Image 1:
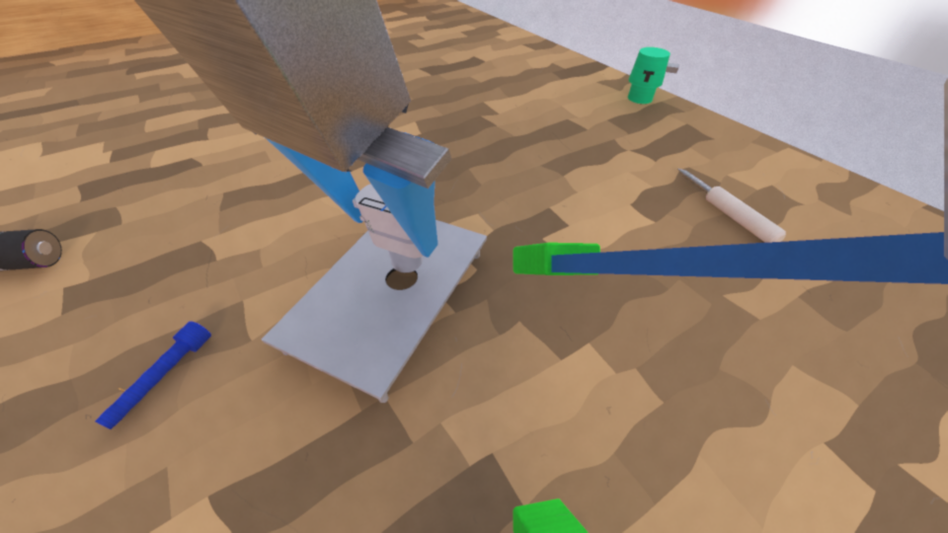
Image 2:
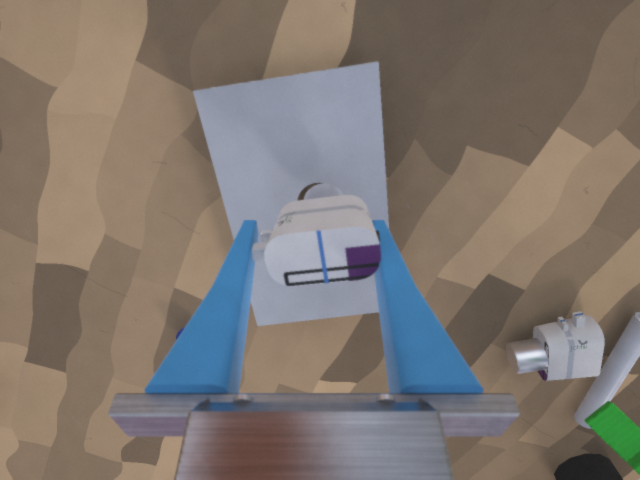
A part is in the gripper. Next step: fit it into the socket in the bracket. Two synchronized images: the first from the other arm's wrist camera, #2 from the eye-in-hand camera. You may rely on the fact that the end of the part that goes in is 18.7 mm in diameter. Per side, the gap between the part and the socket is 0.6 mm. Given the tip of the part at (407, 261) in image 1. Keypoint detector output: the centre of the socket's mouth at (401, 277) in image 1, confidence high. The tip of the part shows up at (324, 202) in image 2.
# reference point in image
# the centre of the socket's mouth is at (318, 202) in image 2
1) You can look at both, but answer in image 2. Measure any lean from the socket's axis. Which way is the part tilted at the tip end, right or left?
Right

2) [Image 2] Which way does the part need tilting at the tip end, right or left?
Left

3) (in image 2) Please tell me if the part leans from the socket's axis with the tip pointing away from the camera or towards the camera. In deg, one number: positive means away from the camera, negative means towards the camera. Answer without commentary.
-0.8

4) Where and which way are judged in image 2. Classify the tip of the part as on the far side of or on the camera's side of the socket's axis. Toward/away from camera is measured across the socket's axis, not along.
Camera's side

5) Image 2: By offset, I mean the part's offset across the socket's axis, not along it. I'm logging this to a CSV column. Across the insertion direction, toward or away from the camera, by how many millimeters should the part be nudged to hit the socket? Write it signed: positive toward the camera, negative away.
-4.8

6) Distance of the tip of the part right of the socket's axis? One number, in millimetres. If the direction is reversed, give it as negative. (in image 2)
2.7
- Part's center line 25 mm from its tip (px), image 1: (400, 230)
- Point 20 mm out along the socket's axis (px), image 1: (396, 254)
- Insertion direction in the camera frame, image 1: [0.00, 0.68, 0.73]
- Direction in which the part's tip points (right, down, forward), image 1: [0.04, 0.68, 0.73]
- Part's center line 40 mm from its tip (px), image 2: (322, 248)
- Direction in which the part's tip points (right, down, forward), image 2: [0.04, -0.50, 0.87]
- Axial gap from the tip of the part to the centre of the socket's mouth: 11.3 mm
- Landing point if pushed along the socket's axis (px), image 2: (323, 192)
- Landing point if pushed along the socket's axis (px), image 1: (409, 274)
